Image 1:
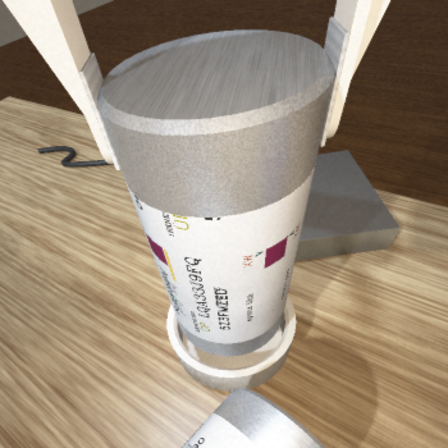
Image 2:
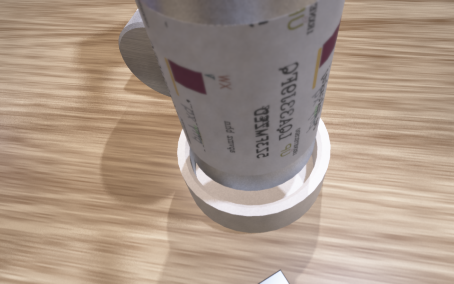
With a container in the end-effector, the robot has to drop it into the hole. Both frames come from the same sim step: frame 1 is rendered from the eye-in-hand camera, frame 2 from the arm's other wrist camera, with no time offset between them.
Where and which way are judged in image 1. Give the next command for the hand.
It's lined up and straight, so slide it straight in.
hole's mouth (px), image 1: (229, 316)
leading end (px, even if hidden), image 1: (229, 310)
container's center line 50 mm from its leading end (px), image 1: (224, 247)
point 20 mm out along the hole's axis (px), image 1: (228, 296)
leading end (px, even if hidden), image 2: (251, 136)
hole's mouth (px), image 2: (251, 143)
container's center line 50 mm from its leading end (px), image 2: (245, 61)
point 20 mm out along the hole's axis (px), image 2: (250, 120)
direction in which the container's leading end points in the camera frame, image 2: [0.10, 0.54, 0.84]
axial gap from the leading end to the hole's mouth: 6.7 mm
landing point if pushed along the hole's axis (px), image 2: (251, 143)
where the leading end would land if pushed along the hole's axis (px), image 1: (229, 316)
